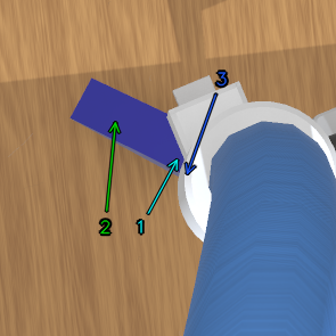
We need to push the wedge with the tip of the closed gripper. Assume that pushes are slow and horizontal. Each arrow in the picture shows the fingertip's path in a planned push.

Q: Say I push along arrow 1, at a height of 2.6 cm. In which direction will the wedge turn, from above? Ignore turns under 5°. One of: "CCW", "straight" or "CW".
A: CCW
